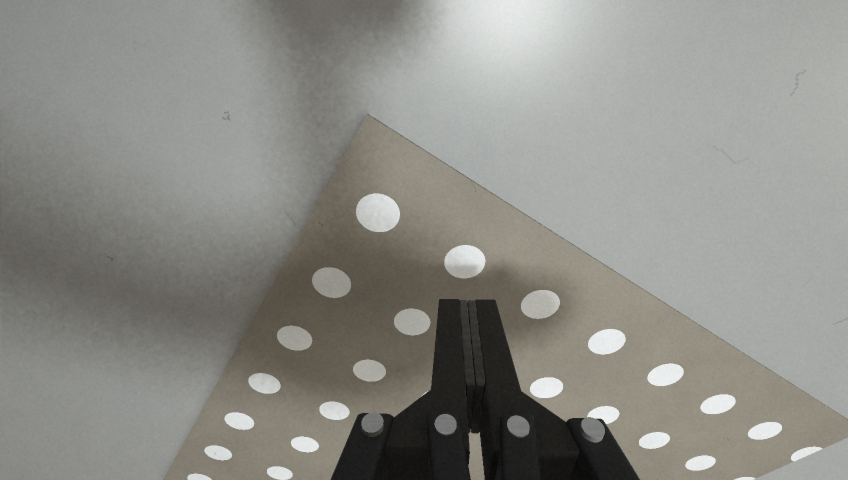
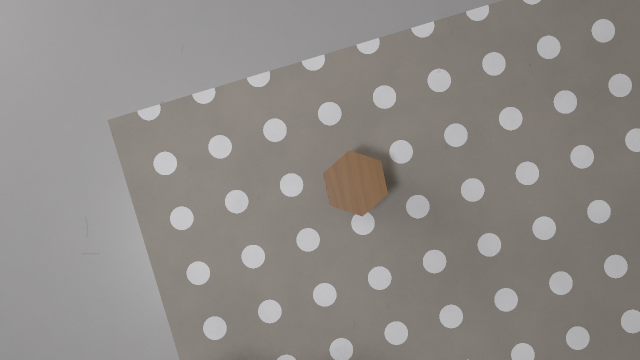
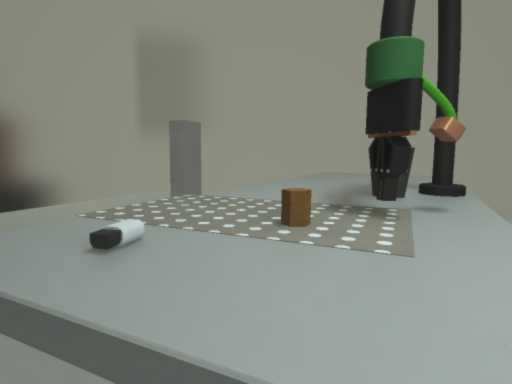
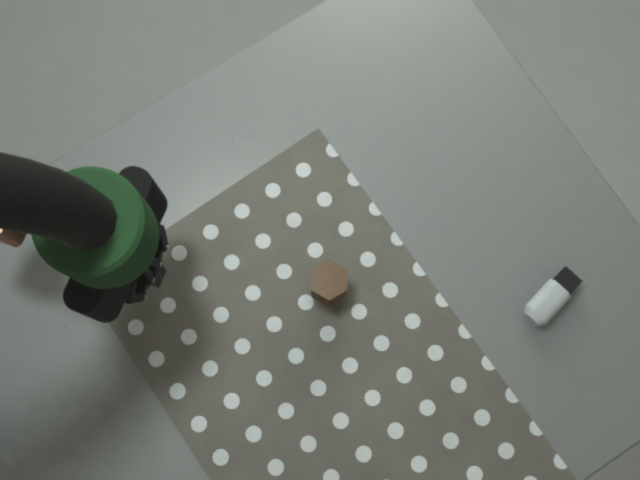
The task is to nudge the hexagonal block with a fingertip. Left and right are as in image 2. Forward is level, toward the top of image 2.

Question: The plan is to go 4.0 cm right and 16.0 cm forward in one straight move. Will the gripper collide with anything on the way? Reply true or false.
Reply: true
